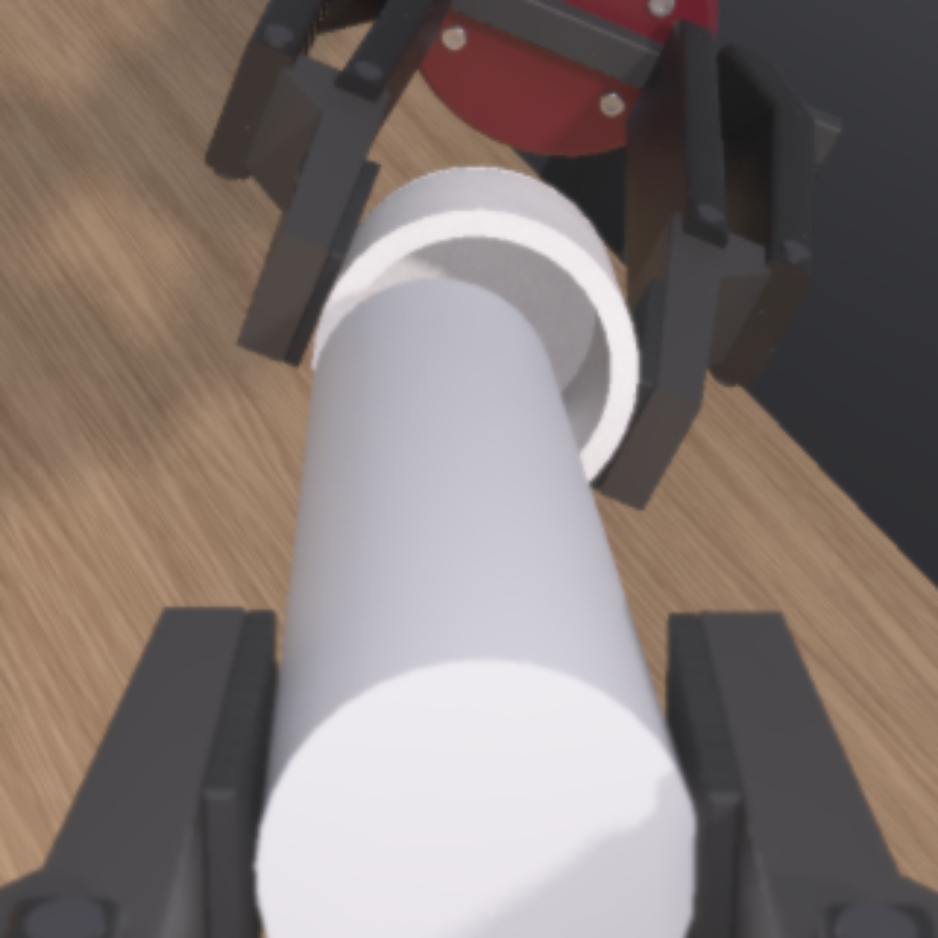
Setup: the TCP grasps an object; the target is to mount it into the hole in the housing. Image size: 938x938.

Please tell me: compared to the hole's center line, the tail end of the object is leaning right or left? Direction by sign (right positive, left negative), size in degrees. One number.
3
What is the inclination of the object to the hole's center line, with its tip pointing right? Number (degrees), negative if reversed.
-3
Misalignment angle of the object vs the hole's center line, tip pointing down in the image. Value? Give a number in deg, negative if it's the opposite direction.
-1
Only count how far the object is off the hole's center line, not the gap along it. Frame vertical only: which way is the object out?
Toward the bottom
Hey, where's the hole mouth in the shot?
(475, 370)
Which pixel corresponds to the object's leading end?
(433, 397)
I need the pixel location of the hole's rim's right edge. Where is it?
(611, 370)
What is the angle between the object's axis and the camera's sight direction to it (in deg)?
17°
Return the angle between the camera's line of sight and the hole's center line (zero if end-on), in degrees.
15°
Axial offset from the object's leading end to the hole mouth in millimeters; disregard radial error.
Unclear from nearly end-on: roughly 4 to 32 mm. A side view would help.
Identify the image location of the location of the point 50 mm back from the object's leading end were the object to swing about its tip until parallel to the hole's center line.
(422, 526)
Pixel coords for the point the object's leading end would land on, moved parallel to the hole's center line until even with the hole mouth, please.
(435, 374)
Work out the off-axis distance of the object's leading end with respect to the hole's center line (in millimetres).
5.4 mm
